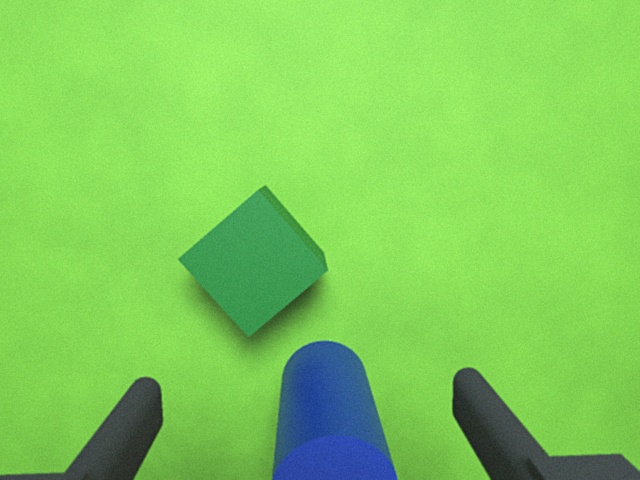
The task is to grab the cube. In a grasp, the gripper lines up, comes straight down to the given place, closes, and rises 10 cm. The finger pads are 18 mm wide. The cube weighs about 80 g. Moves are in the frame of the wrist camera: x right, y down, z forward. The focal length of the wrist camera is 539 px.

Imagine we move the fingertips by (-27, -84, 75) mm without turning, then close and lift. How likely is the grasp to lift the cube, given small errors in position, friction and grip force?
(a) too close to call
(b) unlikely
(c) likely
b

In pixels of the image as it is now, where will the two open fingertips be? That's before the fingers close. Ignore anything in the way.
(151, 159) and (349, 155)

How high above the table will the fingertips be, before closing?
29 mm
